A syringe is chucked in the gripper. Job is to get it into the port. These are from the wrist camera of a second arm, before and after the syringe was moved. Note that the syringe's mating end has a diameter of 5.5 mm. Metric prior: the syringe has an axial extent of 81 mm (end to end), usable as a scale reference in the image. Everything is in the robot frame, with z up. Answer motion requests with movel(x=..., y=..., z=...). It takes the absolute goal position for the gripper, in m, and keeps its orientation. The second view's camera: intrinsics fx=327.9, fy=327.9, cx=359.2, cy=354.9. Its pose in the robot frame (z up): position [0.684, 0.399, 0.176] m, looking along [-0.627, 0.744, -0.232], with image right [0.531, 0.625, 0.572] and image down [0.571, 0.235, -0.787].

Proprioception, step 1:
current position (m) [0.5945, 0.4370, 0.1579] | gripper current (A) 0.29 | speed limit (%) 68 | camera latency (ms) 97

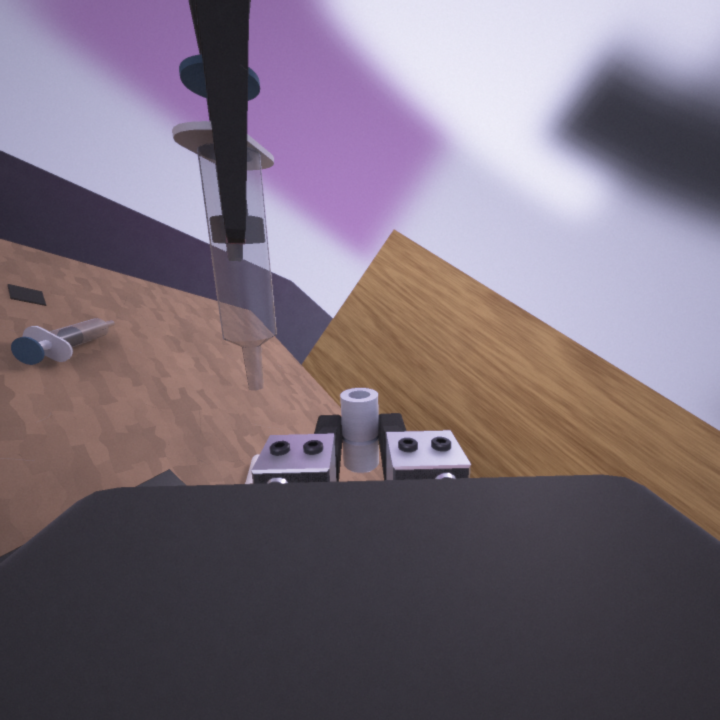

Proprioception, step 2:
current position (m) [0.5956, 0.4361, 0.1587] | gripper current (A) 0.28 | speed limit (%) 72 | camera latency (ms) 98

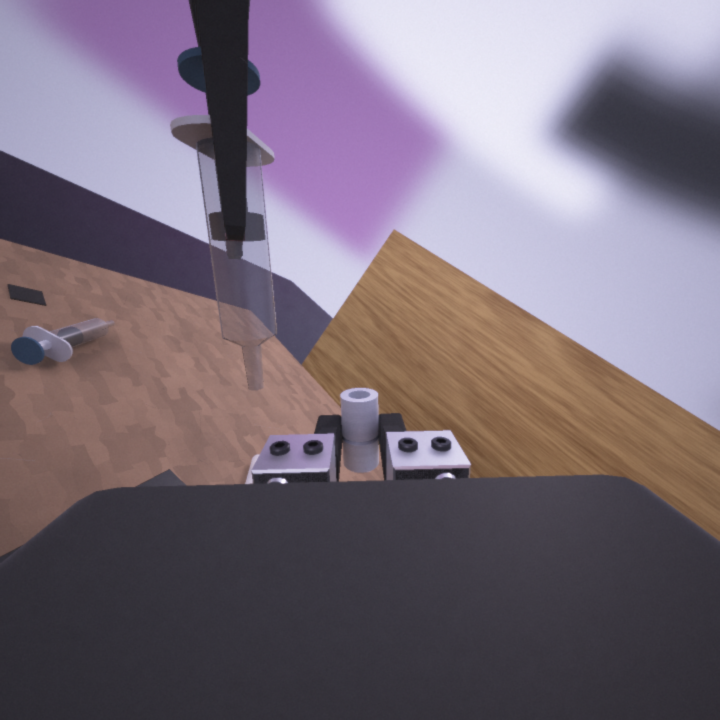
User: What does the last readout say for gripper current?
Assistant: 0.28 A
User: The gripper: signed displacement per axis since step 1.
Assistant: [0.0011, -0.0009, 0.0008]
